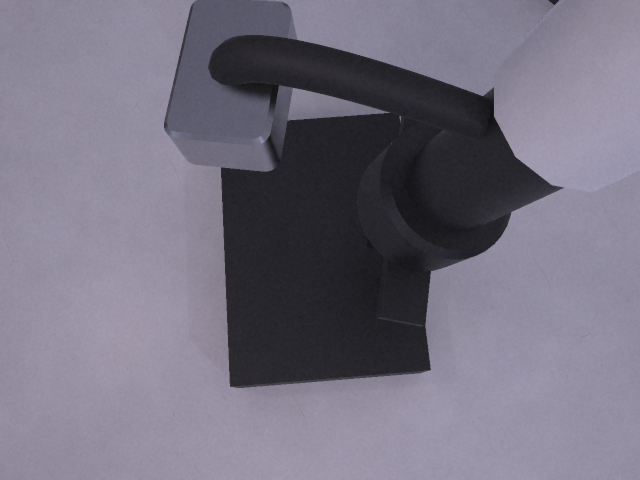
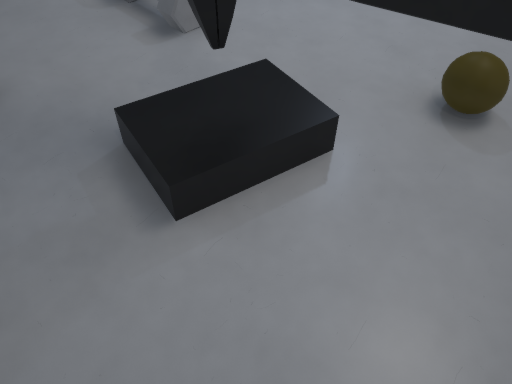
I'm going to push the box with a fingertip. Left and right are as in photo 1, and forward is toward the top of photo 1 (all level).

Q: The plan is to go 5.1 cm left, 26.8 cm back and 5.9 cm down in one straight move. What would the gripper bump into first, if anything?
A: Nothing
